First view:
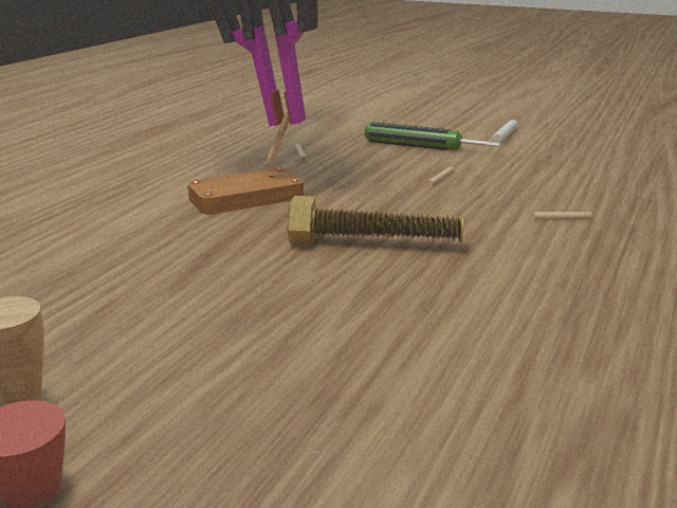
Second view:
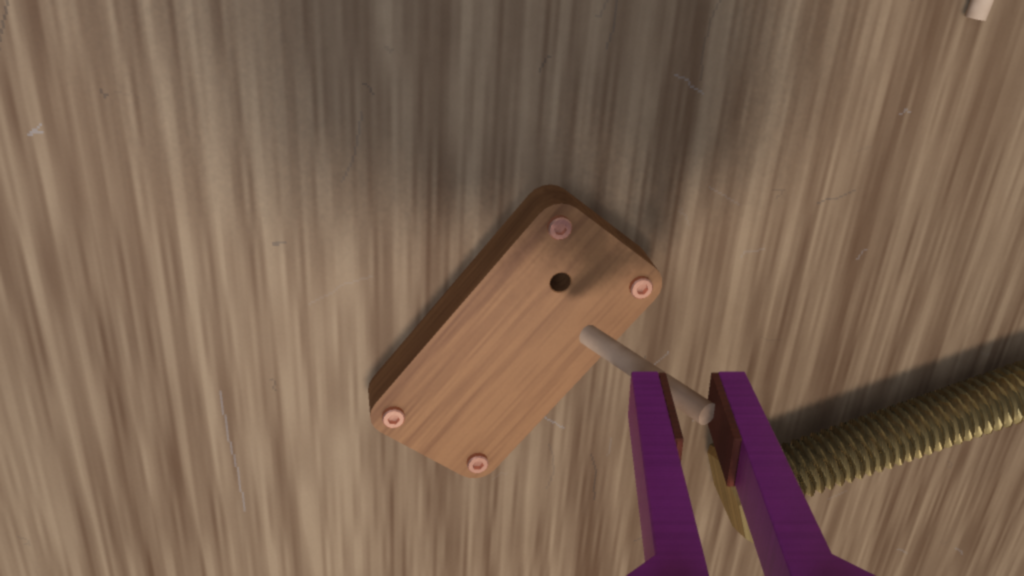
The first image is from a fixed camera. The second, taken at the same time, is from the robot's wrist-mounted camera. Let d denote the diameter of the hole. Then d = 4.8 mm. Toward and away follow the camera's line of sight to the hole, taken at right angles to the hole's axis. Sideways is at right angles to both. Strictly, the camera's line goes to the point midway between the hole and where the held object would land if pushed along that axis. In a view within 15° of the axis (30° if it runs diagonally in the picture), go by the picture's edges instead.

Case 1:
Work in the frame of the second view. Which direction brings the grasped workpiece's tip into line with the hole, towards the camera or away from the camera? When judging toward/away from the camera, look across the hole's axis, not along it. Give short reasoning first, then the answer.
The second view: tip at x=587, y=334, hole at x=560, y=282
The first view: tip at x=271, y=158, hole at x=271, y=176
Let g be the gap along the axis, d the offset away from the second view's camera, and s the offset to the right in the second view
s ≈ 0.2 mm
In the second view it looks 12.5 mm out along the axis: 0.52 g + 0.85 d = 12.5
In the first view it looks 11.7 mm out along the axis: 0.95 g - 0.32 d - 0.02 s = 11.7
Solving: g = 14.3 mm, d = 5.9 mm
So: Towards

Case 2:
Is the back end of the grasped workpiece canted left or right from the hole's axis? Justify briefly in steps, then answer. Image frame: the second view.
Tip at x=587, y=334
30 mm back along its center line: x=687, y=400
If it were straight, that would be at x=629, y=418
The difference has a component of 60.4 px right
At about 5.35 px/mm, that's 60.4 / 5.35 = 11.3 mm
Its back end leans asin(11.3 / 30) = 22° that way, so its tip points left
So: Right
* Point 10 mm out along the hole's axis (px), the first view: x=271, y=161
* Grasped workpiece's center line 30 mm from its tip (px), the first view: x=286, y=118
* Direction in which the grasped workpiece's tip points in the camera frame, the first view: [-0.38, 0.76, 0.52]
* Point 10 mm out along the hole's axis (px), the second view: x=571, y=304
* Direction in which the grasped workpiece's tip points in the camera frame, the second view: [-0.57, -0.38, 0.73]
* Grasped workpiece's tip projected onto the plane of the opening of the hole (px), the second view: x=571, y=302
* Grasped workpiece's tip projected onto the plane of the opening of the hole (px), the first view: x=271, y=179
